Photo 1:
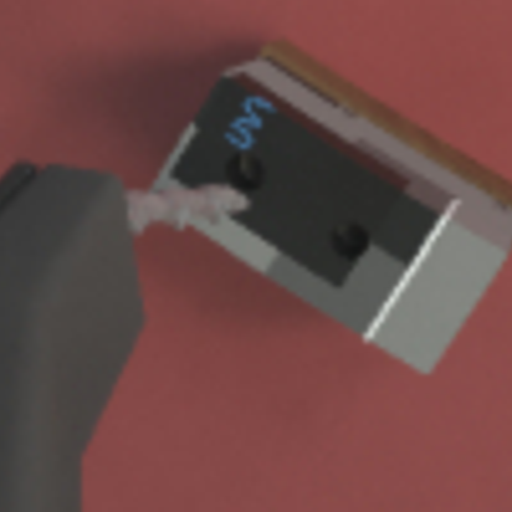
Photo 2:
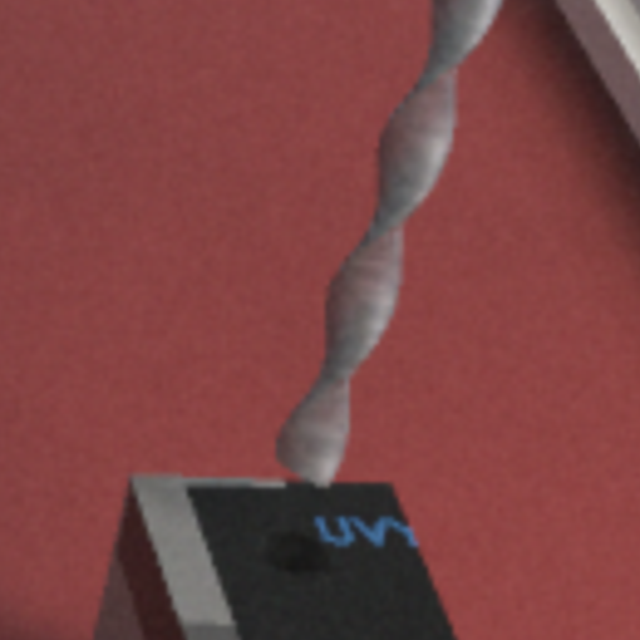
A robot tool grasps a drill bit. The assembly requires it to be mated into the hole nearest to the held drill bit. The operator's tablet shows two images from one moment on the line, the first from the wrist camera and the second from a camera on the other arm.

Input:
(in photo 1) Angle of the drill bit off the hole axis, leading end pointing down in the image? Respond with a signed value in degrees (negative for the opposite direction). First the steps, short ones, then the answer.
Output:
Leading end at (229, 203)
20 mm back along its center line: (161, 210)
If it were straight, that would be at (166, 245)
The difference has a component of 32.9 px up in the image
At about 10.12 px/mm, that's 32.9 / 10.12 = 3.3 mm
Its back end leans asin(3.3 / 20) = 9° that way, so its leading end points down in the image
Answer: 9
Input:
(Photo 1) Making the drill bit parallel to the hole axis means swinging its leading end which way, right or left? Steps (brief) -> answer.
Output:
Leading end at (229, 203)
20 mm back along its center line: (161, 210)
If it were straight, that would be at (166, 245)
The difference has a component of 6.1 px left
At about 10.24 px/mm, that's 6.1 / 10.24 = 0.6 mm
Its back end leans asin(0.6 / 20) = 2° that way, so its leading end points right
Answer: left
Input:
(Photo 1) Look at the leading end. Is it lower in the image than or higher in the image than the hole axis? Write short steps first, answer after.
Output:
Leading end at (229, 203), hole at (245, 172)
Gap along the axis ≈ 7.6 mm
Pushed straight in, it lands at (249, 189)
Its miss has a component of 17.0 px down in the image
Scale that way ≈ 8.49 px/mm
Offset = 17.0 / 8.49 = 2.0 mm
Answer: lower
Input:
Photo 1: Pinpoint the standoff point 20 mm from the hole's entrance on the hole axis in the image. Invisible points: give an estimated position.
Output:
(187, 208)
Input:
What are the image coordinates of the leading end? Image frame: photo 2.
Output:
(302, 469)
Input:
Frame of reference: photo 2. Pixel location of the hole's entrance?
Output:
(294, 552)
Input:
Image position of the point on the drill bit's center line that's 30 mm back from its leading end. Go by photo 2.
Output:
(449, 42)
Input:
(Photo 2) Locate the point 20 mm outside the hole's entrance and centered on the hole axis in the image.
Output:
(360, 294)
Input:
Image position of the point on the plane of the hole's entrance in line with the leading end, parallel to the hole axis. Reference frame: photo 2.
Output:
(277, 565)
